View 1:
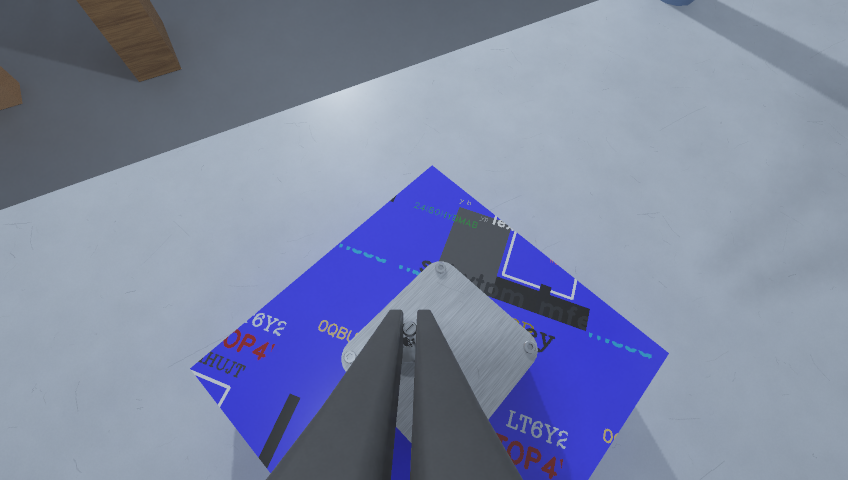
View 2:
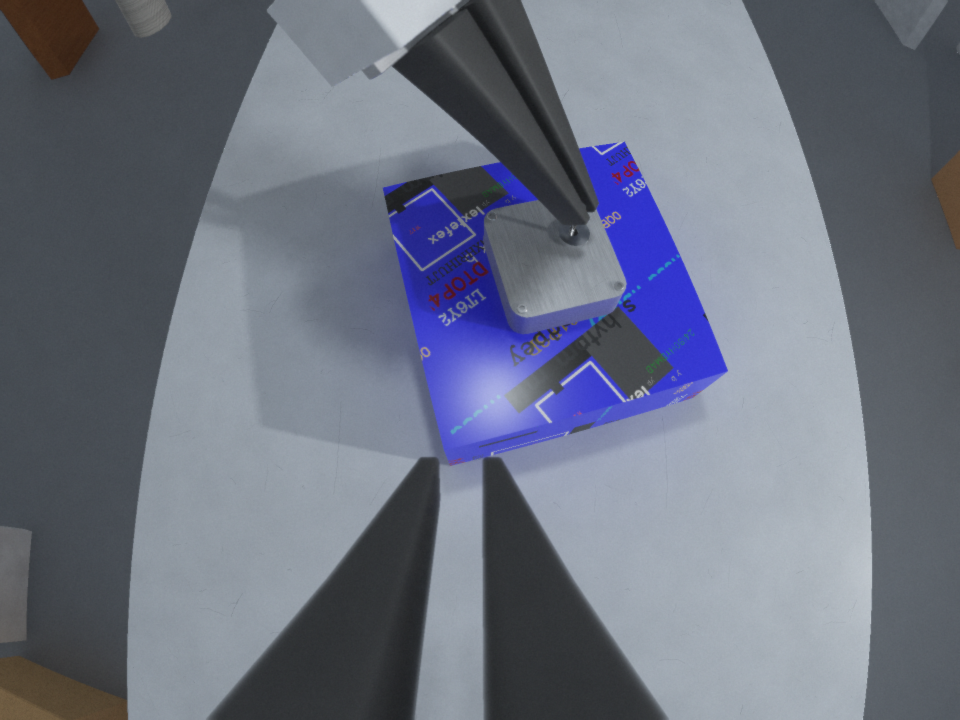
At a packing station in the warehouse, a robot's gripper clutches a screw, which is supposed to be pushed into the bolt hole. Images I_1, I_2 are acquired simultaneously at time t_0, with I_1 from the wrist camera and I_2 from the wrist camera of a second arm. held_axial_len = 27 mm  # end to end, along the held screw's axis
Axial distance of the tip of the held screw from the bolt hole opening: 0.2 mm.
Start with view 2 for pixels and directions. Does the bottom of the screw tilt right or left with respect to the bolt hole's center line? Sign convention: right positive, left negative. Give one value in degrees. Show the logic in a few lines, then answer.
Bottom at x=571, y=233
10 mm back along its center line: x=574, y=223
If it were straight, that would be at x=573, y=223
The difference has a component of 0.7 px right
At about 1.84 px/mm, that's 0.7 / 1.84 = 0.4 mm
Its upper end leans asin(0.4 / 10) = 2° that way, so its bottom points left
Answer: -2
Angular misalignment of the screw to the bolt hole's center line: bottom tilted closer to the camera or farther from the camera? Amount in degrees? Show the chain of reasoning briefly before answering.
If it were straight, the screw would be seen about 33° from end-on
It's seen about 35° from end-on
Its upper end leans 35 - 33 = 2° farther from the camera, so its bottom points closer to the camera
Answer: closer, 2°
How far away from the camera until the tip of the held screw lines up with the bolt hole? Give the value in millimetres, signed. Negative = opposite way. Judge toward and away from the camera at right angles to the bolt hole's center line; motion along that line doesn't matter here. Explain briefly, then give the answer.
Bottom at x=571, y=233, bolt hole at x=574, y=232
Gap along the axis ≈ 0.2 mm
Pushed straight in, it lands at x=571, y=233
Its miss has a component of 2.2 px closer to the camera
Scale that way ≈ 1.47 px/mm
Offset = 2.2 / 1.47 = 1.5 mm
Answer: 1.5
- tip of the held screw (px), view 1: x=411, y=343
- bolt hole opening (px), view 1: x=407, y=341
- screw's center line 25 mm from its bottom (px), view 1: x=409, y=329
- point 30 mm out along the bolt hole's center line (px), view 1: x=407, y=325
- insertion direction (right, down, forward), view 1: [-0.04, 0.44, 0.90]
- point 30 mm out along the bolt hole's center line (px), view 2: x=582, y=201
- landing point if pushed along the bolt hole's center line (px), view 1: x=411, y=343
